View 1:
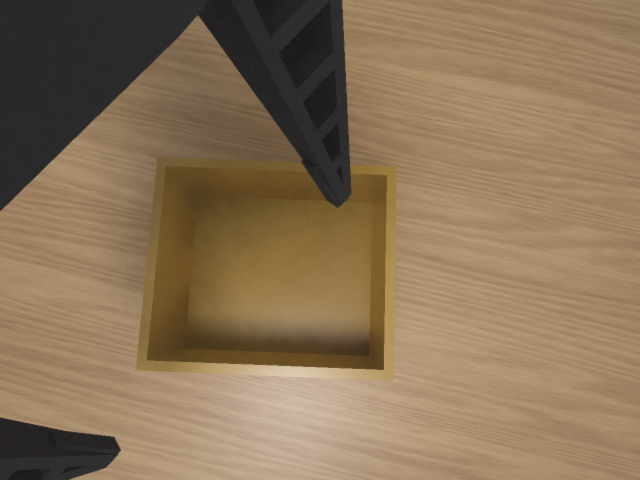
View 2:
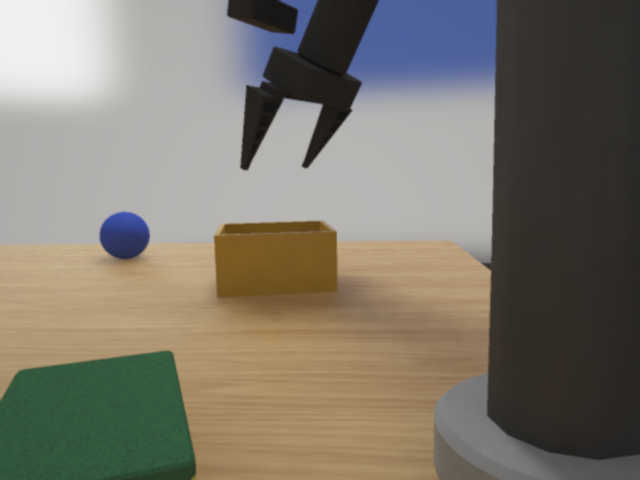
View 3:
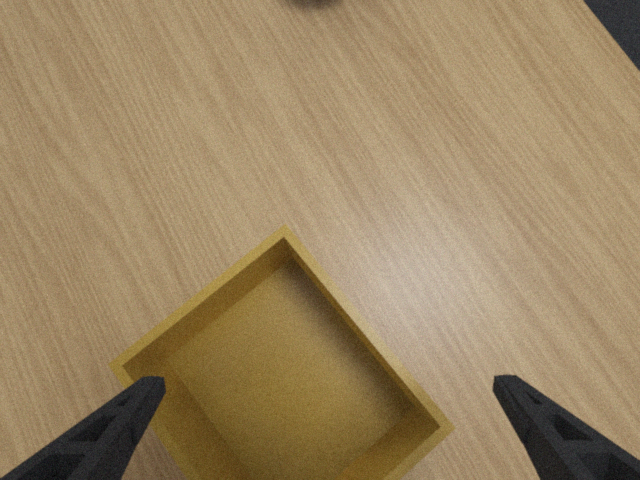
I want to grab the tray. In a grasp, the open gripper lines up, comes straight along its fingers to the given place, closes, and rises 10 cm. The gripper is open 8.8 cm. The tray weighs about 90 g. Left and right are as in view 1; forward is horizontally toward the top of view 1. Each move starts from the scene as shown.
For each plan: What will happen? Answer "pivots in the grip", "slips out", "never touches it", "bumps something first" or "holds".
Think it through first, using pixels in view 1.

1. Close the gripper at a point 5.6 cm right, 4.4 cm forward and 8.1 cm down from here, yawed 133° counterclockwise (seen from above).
Open fingertips: (291, 224) and (472, 221)
Their height above the table: 2.4 cm
Way in: clear.
The fingers overlap it by 3.4 cm from their tips.
Width at the pads: 0.4 cm
Once gripped, the pads press on it head-on.
Weight: about 90 g
Center of mass: (278, 270)
The pads can hold that.
Answer: holds

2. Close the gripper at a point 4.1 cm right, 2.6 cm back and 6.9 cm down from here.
Open fingertips: (287, 455) and (420, 297)
Their height above the table: 3.7 cm
Way in: clear.
The fingers overlap it by 2.0 cm from their tips.
They meet a corner or a slope.
That's too steep for friction to hold.
Answer: slips out

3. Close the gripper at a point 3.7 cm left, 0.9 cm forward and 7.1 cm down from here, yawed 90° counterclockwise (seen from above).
Open fingertips: (110, 229) and (252, 360)
Their height above the table: 3.5 cm
Way in: a finger hits the tray at (241, 371).
Answer: bumps something first

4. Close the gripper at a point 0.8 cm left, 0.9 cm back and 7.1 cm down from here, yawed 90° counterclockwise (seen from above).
Open fingertips: (172, 270) and (318, 404)
Their height above the table: 3.5 cm
Way in: a finger hits the tray at (146, 279).
Answer: bumps something first

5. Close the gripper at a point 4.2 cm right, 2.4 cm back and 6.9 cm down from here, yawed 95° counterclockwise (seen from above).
Open fingertips: (277, 309) and (443, 434)
Their height above the table: 3.7 cm
Way in: clear.
The fingers overlap it by 1.9 cm from their tips.
Width at the pads: 2.7 cm
Once gripped, the pads press on it head-on.
Weight: about 90 g
Center of mass: (278, 270)
The pads can hold that.
Answer: holds

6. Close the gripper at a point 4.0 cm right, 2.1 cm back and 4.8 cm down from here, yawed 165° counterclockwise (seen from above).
Open fingertips: (261, 436) and (448, 306)
Their height above the table: 5.7 cm
Way in: clear.
Between the pads: nothing. They close 0.4 cm short of it.
Answer: never touches it

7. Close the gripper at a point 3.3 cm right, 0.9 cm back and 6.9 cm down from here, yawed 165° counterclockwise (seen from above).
Open fingertips: (250, 393) and (417, 279)
Their height above the table: 3.7 cm
Way in: clear.
The fingers overlap it by 1.9 cm from their tips.
They meet a corner or a slope.
That's too steep for friction to hold.
Answer: slips out

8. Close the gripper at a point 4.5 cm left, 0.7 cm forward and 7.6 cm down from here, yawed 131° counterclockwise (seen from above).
Open fingertips: (69, 298) and (261, 300)
Their height above the table: 3.0 cm
Way in: clear.
The fingers overlap it by 2.7 cm from their tips.
Width at the pads: 0.3 cm
Once gripped, the pads press on it head-on.
Weight: about 90 g
Center of mass: (278, 270)
The pads can hold that.
Answer: holds
